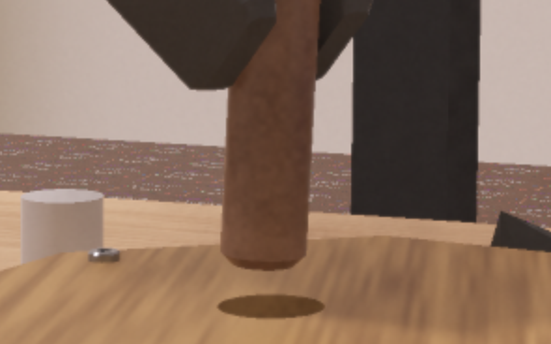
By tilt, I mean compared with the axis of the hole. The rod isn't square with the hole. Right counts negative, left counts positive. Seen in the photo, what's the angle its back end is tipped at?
-2°

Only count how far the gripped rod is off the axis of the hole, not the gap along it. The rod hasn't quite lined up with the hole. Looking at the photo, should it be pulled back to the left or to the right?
It should be pulled back to the right.

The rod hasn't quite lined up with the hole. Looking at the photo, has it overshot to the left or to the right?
It has overshot to the left.

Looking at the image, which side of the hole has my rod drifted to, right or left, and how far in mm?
Left, 1 mm
